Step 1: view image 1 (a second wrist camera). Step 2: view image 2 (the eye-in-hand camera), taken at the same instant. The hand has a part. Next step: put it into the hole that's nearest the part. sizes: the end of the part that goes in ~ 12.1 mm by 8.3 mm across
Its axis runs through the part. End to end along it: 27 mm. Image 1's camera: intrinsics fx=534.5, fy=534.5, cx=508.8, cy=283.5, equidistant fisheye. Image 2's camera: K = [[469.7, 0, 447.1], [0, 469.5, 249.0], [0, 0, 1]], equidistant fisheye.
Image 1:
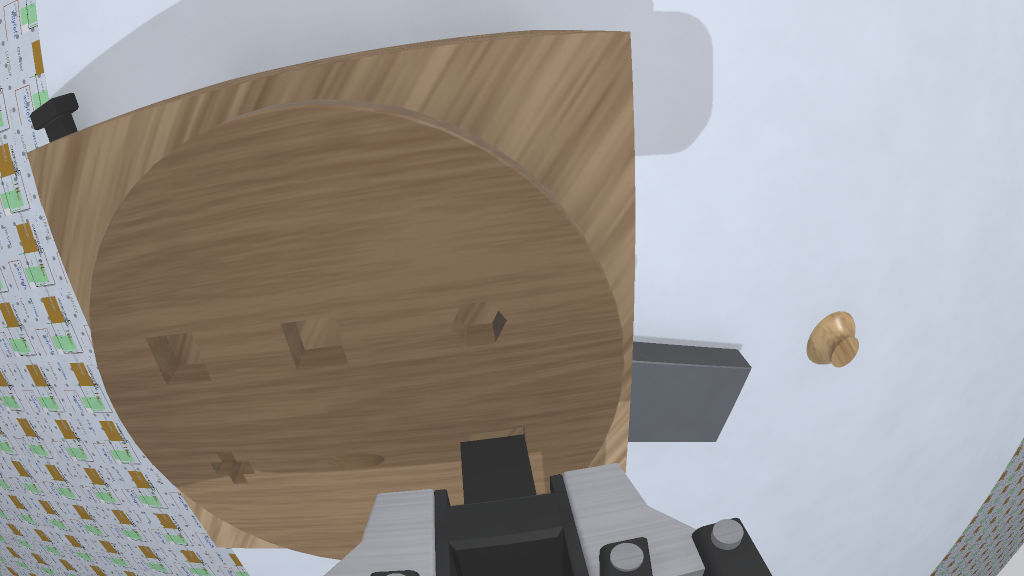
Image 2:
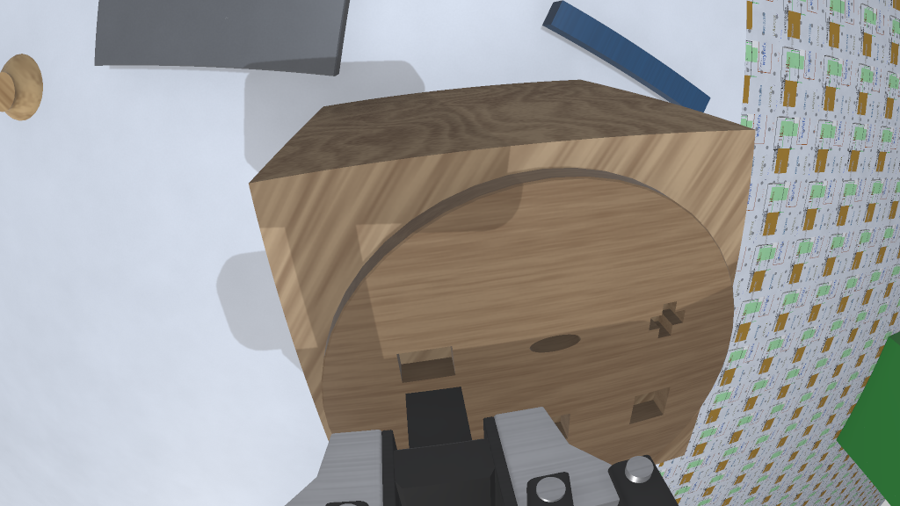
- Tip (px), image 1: (494, 453)
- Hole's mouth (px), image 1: (496, 446)
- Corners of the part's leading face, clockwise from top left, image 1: (460, 442), (524, 434), (526, 464), (465, 472)
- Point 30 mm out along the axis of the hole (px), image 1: (512, 565)
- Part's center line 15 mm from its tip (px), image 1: (502, 513)
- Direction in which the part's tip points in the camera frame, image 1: [-0.11, -0.43, 0.89]
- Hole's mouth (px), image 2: (426, 365)
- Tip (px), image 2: (435, 403)
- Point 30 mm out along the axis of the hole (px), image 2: (441, 468)
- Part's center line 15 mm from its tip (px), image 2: (442, 455)
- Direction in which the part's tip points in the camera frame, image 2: [-0.11, -0.43, 0.89]
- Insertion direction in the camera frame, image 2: [-0.12, -0.42, 0.90]
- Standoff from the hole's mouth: 7.4 mm
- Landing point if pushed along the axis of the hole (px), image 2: (431, 382)
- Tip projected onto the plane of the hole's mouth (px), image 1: (491, 428)
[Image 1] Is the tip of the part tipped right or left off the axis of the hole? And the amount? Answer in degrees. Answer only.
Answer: 0.6° left
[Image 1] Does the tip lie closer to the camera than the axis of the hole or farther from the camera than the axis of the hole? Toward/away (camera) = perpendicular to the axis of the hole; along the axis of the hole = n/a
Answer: Closer
